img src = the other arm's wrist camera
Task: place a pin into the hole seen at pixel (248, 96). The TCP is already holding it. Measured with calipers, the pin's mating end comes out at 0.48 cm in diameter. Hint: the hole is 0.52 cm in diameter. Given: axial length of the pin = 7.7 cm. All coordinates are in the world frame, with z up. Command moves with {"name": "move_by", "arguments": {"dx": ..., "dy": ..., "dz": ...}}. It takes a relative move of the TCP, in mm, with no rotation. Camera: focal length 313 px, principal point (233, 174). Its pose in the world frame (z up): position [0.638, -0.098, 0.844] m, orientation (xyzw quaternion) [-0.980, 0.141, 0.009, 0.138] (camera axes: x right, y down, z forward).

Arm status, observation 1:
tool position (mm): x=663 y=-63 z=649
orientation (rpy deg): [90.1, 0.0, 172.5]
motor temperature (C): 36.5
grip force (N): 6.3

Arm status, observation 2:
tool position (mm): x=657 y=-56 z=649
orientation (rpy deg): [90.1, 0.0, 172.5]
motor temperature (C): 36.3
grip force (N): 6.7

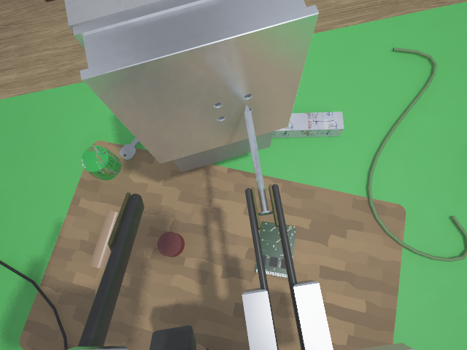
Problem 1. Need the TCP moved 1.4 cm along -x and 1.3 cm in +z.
{"name": "move_by", "arguments": {"dx": -14, "dy": 0, "dz": 13}}
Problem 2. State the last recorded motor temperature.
36.3 C
